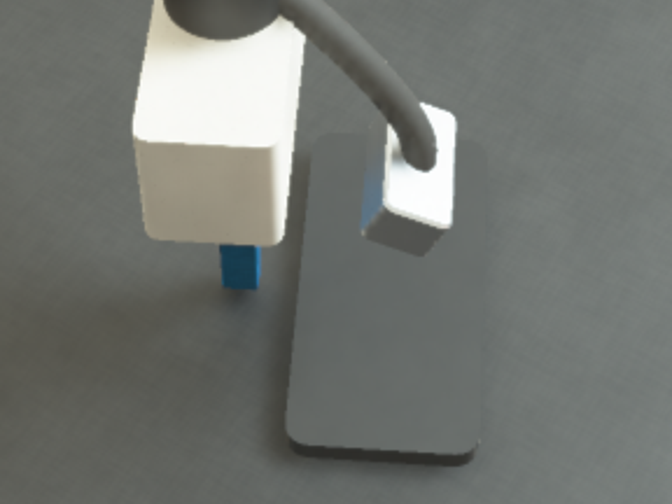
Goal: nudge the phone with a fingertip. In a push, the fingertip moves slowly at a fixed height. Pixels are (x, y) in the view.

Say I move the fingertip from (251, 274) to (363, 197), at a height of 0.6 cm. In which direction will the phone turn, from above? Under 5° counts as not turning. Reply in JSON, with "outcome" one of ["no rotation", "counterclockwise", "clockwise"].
{"outcome": "clockwise"}
